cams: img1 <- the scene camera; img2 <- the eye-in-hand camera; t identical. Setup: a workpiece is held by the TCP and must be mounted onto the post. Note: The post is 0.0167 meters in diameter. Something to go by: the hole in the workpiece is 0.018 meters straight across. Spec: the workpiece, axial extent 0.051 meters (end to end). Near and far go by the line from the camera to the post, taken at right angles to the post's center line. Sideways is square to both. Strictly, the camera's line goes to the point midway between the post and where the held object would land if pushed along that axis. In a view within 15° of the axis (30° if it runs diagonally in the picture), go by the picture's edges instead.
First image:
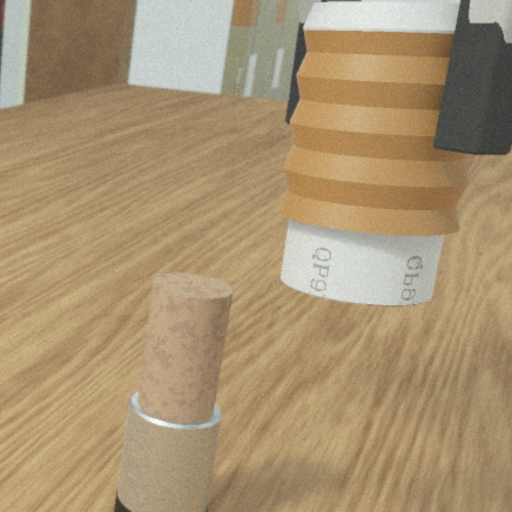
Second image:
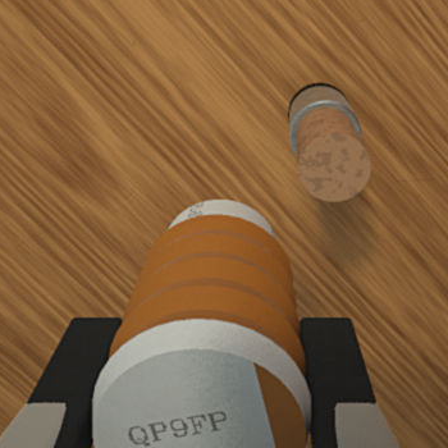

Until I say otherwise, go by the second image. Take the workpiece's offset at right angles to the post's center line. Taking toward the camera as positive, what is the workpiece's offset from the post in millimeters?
-19 mm

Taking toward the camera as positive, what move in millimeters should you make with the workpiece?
19 mm

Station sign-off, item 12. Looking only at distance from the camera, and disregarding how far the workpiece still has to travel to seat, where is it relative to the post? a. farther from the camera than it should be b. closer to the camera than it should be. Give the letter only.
a

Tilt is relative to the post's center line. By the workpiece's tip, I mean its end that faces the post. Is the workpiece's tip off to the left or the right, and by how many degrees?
The left, 4°

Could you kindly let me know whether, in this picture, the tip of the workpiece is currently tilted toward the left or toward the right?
The tip is tilted toward the left.

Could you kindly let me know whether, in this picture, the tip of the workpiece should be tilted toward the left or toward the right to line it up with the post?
The tip should be tilted toward the right.

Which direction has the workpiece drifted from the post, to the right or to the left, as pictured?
It has drifted to the left.

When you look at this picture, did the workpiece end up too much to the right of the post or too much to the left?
left
